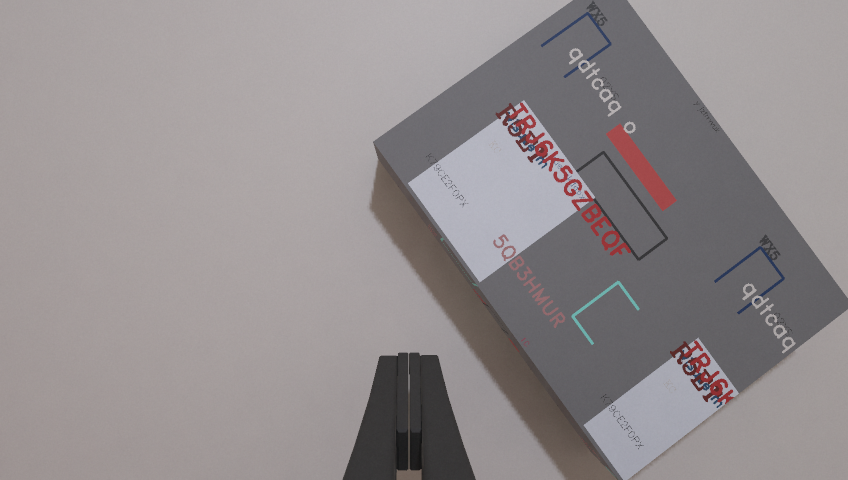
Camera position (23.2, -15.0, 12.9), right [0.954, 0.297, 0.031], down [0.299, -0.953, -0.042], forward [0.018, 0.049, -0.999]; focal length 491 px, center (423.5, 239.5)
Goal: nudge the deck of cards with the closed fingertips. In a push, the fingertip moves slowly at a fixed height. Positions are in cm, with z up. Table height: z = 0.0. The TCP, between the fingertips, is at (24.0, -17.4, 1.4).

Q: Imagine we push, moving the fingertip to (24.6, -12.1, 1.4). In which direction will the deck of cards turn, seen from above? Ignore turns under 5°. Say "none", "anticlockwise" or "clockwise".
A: clockwise
